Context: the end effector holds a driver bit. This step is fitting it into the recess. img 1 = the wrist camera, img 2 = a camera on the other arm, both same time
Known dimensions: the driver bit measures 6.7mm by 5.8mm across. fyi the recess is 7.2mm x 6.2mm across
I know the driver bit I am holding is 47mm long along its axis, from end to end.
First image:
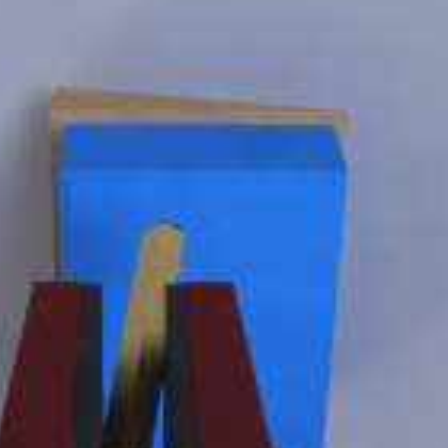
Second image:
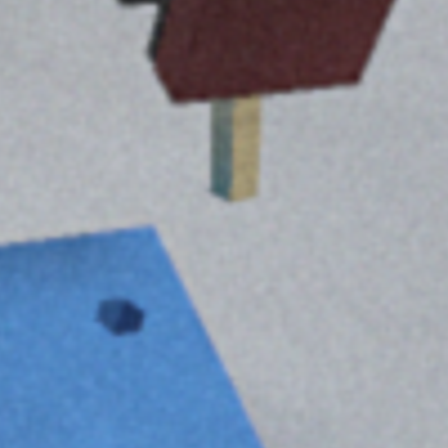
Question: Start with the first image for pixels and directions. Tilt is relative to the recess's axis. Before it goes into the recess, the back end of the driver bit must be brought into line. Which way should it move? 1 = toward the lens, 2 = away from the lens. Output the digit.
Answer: 1

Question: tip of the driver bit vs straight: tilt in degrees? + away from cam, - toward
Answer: -9°

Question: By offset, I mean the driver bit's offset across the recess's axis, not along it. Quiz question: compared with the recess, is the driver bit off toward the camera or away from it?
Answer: Toward it

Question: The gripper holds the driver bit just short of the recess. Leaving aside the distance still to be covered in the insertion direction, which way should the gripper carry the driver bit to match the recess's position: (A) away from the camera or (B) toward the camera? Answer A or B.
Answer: A

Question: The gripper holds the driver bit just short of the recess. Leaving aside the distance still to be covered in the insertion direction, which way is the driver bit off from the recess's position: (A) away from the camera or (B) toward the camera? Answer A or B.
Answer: B

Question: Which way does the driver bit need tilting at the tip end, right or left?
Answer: Left

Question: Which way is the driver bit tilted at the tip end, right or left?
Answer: Right
